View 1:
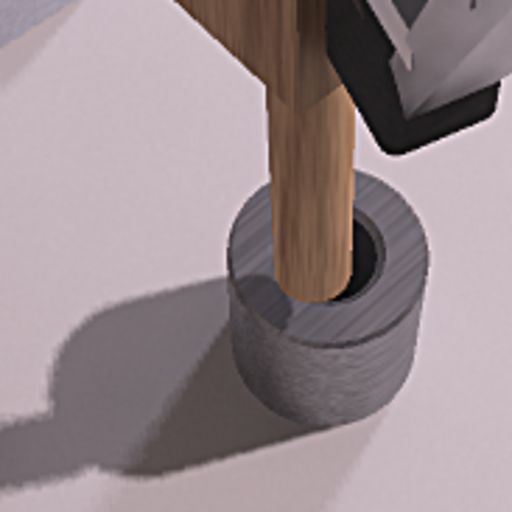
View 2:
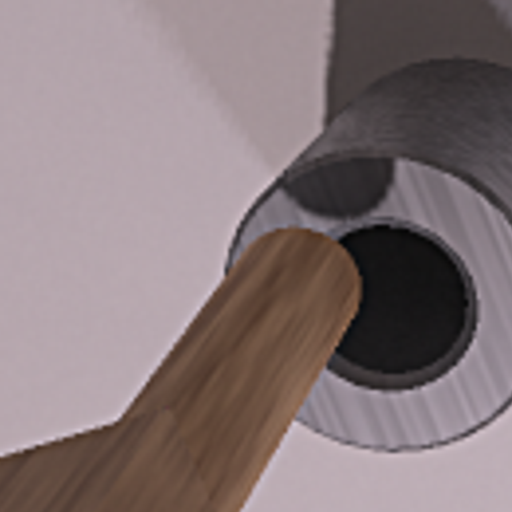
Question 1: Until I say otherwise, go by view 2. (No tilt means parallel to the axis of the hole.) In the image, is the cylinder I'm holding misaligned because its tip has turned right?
No

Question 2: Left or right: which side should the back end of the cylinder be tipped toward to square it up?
Left

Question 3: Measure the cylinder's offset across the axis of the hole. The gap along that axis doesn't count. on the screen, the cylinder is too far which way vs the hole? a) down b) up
b

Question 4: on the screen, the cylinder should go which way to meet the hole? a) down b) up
a

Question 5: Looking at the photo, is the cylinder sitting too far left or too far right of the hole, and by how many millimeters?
Too far left, 2.8 mm

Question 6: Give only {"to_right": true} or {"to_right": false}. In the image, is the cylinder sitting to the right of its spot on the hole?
{"to_right": false}
